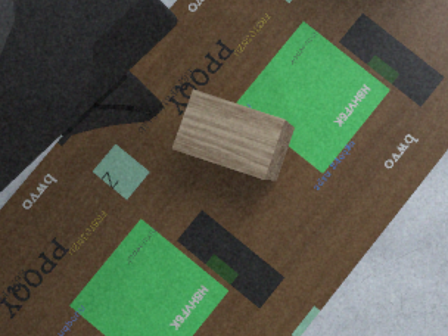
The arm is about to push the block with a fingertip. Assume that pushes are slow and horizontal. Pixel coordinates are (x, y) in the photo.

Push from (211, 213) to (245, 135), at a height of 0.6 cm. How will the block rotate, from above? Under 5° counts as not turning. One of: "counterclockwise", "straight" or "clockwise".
straight
